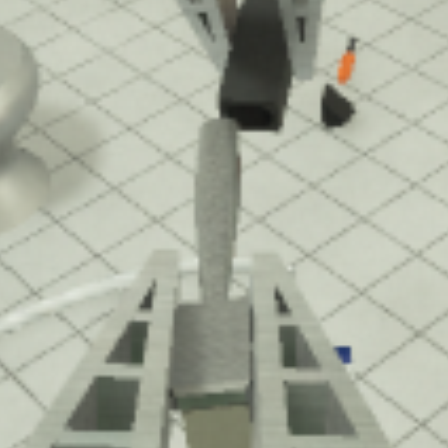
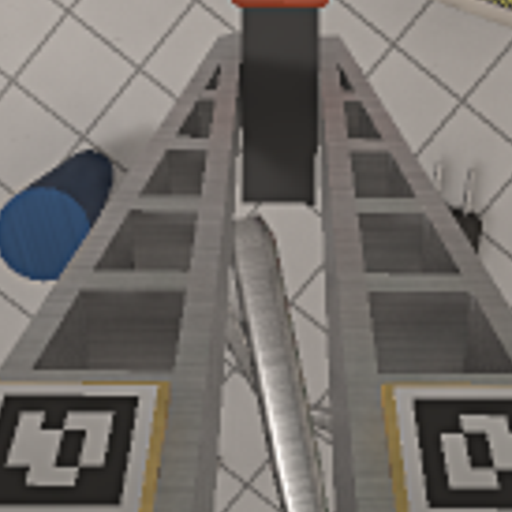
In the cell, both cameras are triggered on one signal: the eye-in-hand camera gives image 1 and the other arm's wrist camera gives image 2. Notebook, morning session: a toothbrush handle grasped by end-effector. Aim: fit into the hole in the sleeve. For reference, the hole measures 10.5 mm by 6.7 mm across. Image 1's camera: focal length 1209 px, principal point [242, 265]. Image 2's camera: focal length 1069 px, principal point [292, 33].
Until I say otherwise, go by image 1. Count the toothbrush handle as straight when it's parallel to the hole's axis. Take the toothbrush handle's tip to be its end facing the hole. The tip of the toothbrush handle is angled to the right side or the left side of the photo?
It is angled to the left side.
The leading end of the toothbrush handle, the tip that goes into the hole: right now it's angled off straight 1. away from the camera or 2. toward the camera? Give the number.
1
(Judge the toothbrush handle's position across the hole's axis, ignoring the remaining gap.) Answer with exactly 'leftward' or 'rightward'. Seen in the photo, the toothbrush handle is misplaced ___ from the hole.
leftward
